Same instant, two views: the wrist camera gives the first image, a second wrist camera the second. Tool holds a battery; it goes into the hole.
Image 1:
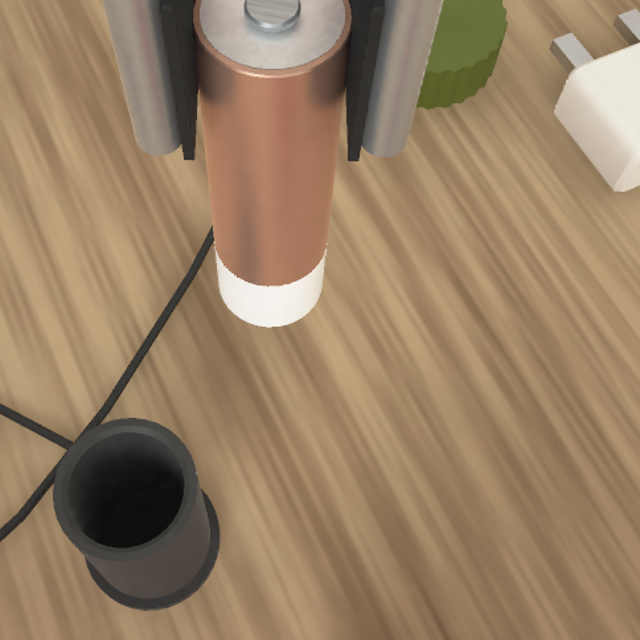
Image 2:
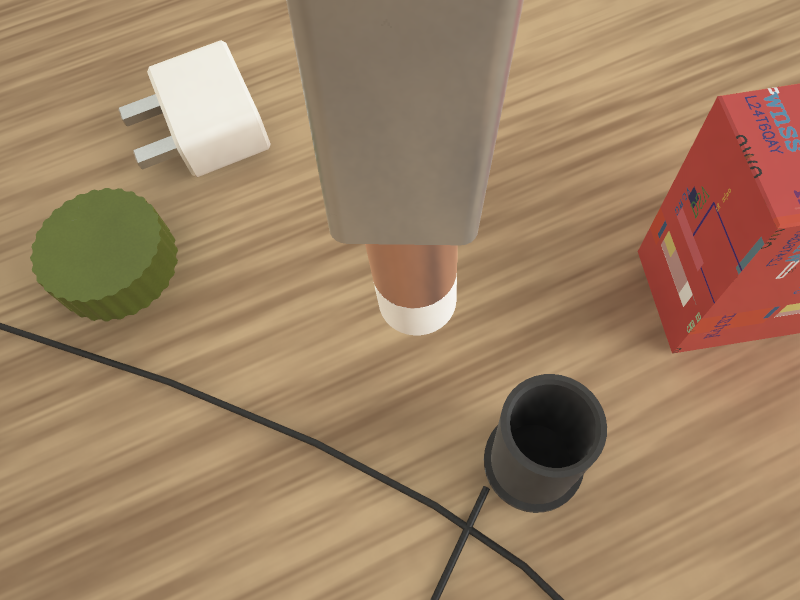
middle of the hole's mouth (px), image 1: [125, 486]
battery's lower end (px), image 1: [270, 280]
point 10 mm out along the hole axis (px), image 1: [117, 471]
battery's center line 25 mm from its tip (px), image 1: [271, 204]
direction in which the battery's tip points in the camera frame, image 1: [-0.01, 0.48, 0.88]
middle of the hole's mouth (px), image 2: [553, 424]
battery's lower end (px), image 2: [417, 300]
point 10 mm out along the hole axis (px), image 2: [559, 412]
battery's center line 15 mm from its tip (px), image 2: [414, 270]
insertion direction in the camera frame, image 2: [0.05, 0.42, 0.90]
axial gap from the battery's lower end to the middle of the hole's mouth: 17.3 mm
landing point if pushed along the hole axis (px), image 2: [420, 328]
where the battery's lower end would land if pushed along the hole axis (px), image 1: [270, 322]
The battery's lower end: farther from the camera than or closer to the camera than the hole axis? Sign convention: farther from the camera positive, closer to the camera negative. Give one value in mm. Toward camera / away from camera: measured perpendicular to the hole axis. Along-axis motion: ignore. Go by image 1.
25.9
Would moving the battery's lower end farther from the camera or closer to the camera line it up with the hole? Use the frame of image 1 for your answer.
closer
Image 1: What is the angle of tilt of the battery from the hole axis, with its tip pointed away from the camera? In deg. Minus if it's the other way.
0
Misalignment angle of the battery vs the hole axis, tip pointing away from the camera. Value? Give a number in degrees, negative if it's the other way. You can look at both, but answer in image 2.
0
